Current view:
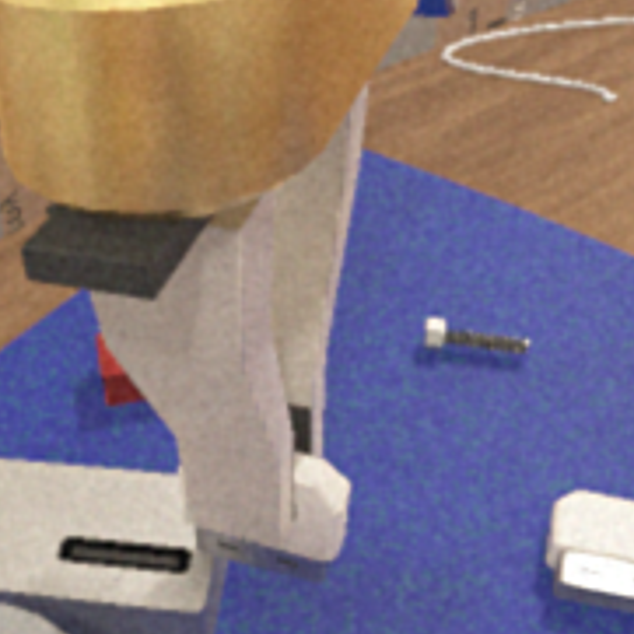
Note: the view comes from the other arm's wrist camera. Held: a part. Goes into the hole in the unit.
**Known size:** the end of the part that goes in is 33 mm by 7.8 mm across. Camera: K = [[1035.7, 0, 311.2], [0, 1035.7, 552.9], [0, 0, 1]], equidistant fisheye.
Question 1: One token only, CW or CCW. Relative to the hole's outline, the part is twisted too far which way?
CW
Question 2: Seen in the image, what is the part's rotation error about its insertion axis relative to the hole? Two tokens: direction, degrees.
clockwise 11
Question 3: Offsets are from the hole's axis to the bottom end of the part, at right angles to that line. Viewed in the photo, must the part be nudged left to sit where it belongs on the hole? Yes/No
Yes
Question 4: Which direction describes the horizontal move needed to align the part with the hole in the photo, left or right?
Left
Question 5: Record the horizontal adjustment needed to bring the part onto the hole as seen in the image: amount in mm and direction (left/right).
33.7 mm left
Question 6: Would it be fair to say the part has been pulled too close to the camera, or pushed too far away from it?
pulled
